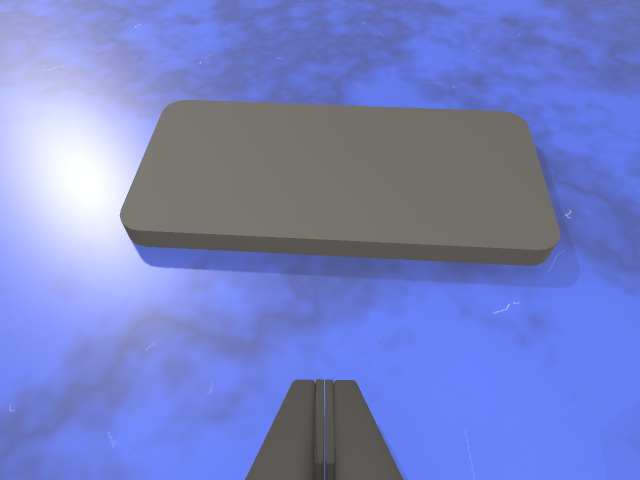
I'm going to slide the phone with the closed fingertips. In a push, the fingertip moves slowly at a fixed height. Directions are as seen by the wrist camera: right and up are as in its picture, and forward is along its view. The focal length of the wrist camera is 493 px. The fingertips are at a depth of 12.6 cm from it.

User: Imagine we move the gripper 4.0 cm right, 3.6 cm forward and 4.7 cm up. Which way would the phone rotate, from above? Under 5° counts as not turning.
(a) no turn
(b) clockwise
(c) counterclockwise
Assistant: c

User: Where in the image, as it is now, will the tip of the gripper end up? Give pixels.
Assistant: (443, 217)
